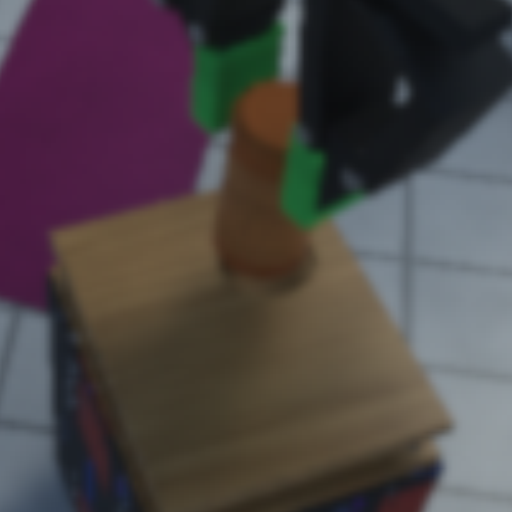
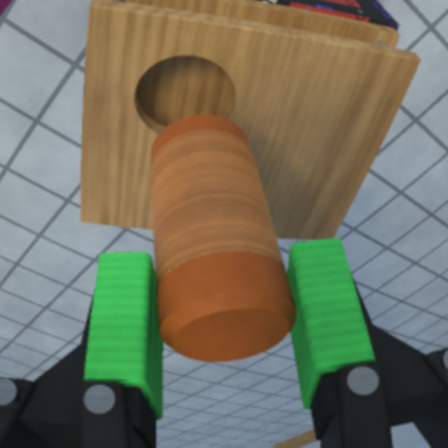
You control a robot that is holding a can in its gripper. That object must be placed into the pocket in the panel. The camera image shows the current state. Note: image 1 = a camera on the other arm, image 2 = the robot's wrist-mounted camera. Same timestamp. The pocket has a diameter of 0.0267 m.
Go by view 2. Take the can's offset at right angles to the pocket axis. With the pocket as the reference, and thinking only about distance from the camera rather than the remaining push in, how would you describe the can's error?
Further from the camera than the target

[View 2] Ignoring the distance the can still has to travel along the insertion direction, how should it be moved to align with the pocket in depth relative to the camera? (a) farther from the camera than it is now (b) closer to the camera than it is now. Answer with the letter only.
b

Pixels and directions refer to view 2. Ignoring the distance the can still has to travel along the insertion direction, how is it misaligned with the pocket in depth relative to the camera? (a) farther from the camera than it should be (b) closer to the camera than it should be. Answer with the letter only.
a

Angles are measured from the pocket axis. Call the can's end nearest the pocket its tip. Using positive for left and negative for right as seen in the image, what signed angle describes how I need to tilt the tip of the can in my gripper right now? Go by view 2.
-3°

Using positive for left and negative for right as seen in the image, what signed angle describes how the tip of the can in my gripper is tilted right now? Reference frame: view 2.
3°

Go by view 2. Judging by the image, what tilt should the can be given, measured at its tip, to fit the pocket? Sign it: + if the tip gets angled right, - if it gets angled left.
3°

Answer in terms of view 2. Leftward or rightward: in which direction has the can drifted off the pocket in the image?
Rightward
